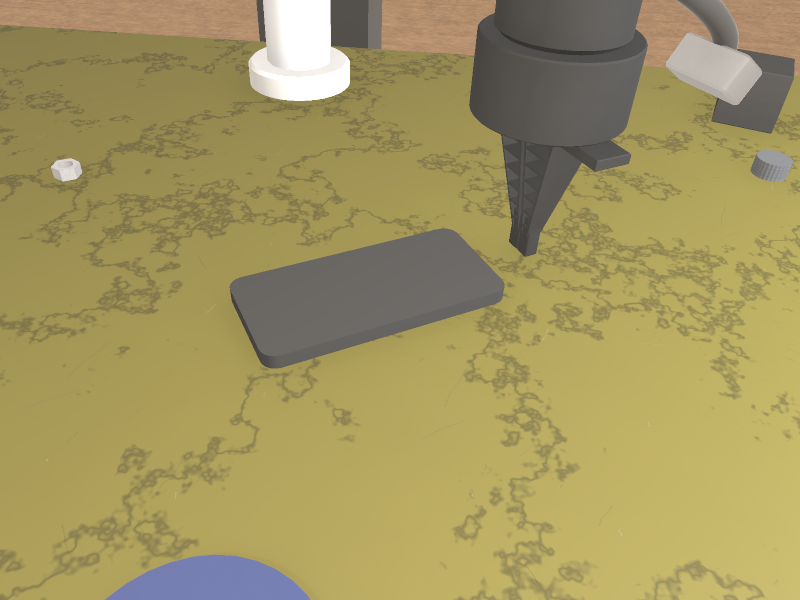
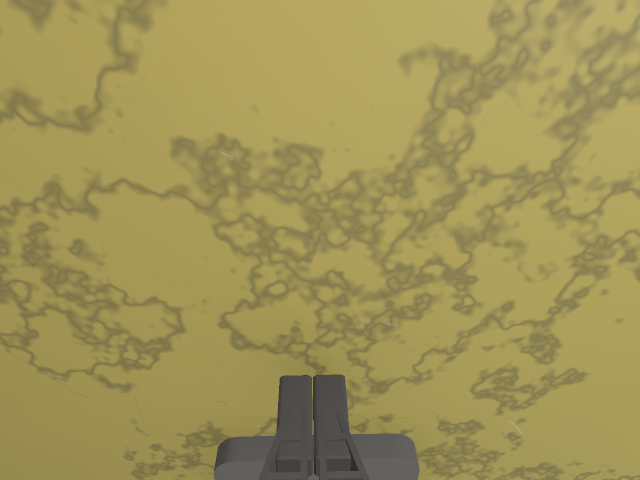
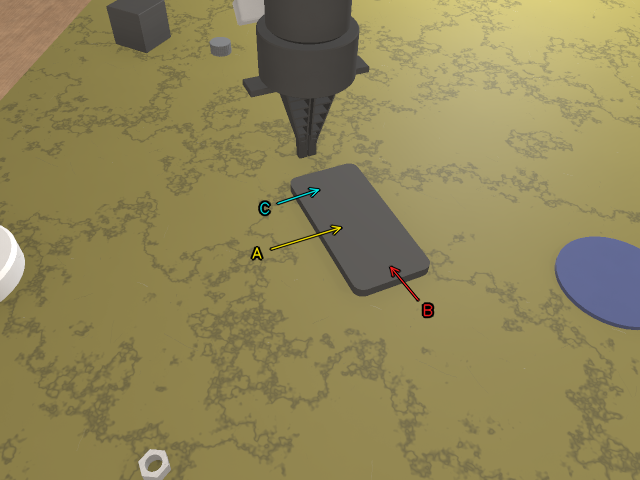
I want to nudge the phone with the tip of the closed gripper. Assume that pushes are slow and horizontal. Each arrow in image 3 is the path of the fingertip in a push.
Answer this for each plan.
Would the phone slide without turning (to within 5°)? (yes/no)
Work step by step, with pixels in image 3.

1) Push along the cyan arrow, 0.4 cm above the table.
Center of mass: [355, 223]
Path: [277, 203] to [318, 189]
Looking along the push, its line passes 5.3 cm left of the center of mass.
Pushing on the left turns it clockwise.
Answer: no
